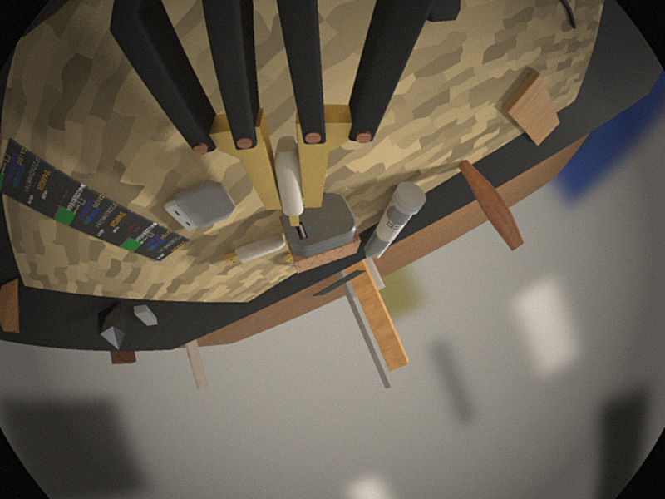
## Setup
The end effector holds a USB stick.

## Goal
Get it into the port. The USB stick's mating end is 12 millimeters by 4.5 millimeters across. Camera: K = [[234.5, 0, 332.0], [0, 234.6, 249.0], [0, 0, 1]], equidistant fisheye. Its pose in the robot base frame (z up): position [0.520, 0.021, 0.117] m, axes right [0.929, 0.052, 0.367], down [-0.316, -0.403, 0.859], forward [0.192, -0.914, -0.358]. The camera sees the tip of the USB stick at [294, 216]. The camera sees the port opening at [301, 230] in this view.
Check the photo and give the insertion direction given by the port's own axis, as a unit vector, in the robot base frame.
[0.00, -1.00, 0.00]
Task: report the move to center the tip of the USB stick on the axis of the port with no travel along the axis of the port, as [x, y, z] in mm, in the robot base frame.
[2.5, 0.0, -1.0]
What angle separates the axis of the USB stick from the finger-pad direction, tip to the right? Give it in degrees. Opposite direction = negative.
-1
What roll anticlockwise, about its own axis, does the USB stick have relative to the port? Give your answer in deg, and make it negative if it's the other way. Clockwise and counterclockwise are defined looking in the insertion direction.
-17
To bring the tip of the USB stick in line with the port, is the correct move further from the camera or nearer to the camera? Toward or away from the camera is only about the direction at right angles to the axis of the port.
Further
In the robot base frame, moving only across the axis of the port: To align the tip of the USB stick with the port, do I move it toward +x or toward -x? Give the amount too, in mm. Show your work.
Move to the right ≈ 2.3 mm, along [0.98, 0.00, 0.17]
Move further from the camera ≈ 1.4 mm, along [0.17, 0.00, -0.98]
x: 2.3 × 0.98 + 1.4 × 0.17 = 2.5 mm
Final answer: +x, 2.5 mm
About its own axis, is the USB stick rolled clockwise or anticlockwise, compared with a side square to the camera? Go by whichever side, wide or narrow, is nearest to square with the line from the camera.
Clockwise
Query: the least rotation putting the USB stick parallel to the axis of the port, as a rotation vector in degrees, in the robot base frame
[0, 0, 1]
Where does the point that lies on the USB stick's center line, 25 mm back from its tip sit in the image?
[291, 188]
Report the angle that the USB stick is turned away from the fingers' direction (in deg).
6°
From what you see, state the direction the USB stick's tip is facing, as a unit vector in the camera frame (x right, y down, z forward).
[-0.07, 0.41, 0.91]
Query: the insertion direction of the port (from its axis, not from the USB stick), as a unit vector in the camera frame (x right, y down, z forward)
[-0.05, 0.40, 0.91]
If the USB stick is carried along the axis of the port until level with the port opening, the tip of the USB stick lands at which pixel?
[297, 233]
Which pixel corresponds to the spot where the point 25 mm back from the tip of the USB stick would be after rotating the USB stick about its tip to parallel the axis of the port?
[290, 188]
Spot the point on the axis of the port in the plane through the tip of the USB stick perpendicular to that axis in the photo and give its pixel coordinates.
[298, 214]
